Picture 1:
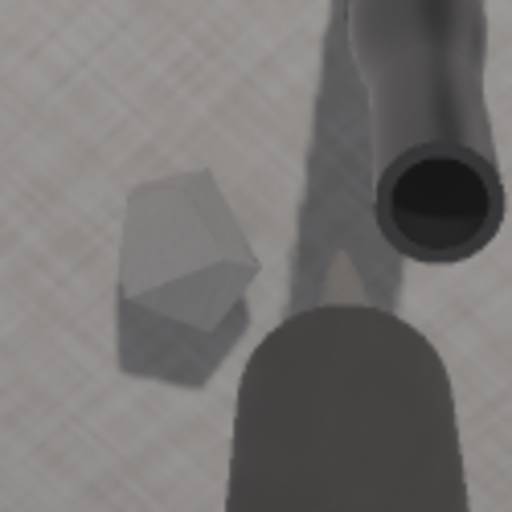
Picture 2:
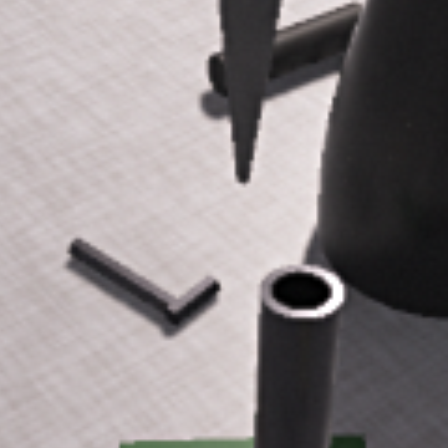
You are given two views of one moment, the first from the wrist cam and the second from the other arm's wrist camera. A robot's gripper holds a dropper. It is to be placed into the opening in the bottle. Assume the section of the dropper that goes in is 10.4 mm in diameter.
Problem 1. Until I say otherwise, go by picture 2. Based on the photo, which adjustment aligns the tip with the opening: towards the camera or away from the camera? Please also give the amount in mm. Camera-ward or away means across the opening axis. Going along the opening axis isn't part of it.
2.5 mm towards

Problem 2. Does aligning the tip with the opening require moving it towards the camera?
yes

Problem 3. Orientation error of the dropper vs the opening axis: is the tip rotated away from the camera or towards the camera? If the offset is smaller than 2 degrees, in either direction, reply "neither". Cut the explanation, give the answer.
towards

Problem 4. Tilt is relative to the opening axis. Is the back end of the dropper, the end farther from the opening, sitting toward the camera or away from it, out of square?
Away from it

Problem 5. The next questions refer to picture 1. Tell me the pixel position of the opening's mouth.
x=439, y=203

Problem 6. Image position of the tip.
x=341, y=260

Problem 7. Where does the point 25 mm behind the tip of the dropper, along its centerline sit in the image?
x=343, y=357

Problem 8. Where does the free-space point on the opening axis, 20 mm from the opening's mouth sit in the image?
x=448, y=276

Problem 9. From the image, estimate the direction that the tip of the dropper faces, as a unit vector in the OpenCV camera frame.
[0.02, -0.23, 0.97]

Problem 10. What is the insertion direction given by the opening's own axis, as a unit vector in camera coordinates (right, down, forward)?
[0.02, -0.28, 0.96]

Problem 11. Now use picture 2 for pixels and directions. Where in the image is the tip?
x=242, y=180

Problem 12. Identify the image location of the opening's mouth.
x=301, y=290

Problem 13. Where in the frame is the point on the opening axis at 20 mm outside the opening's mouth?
x=308, y=193

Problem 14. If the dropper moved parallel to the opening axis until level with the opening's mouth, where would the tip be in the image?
x=240, y=278

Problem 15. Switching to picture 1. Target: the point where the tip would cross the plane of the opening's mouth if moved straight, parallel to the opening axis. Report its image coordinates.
x=341, y=187
